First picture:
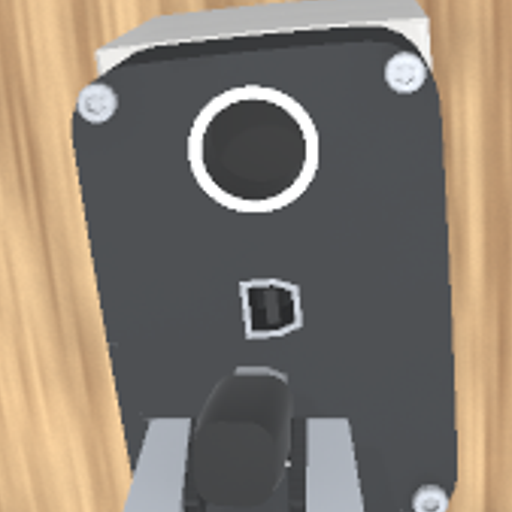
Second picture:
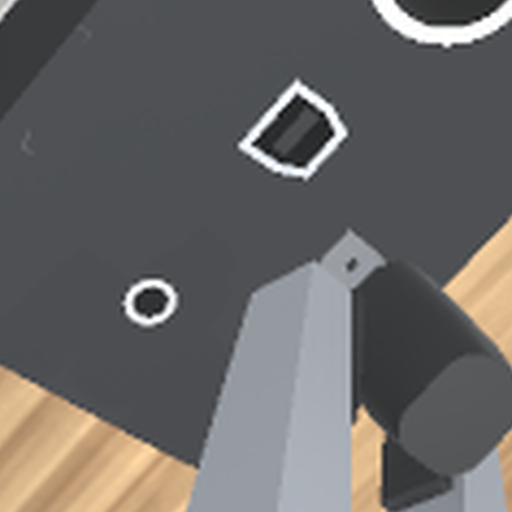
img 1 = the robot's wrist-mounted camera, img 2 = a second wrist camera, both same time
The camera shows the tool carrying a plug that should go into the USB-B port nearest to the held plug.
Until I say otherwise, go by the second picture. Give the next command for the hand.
Tilt the plug's rear end 7° left and 4° farther from the camera, pivoting on its tip. Turn it 5° counterclockwise, as seen from its rear end. Shift the plug 2 mm right and 1 mm closer to the camera. Then push it straight in.
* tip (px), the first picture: [262, 391]
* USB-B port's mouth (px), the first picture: [271, 308]
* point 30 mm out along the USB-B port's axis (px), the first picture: [258, 377]
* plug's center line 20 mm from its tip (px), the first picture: [245, 434]
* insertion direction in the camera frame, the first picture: [0.04, -0.50, 0.87]
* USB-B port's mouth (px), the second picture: [297, 135]
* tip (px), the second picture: [346, 275]
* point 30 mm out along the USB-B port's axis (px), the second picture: [361, 259]
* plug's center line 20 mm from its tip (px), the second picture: [415, 358]
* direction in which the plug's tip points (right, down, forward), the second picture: [-0.39, -0.48, 0.79]
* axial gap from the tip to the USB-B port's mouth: 29 mm
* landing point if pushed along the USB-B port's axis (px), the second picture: [285, 151]
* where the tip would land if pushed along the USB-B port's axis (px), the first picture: [274, 321]
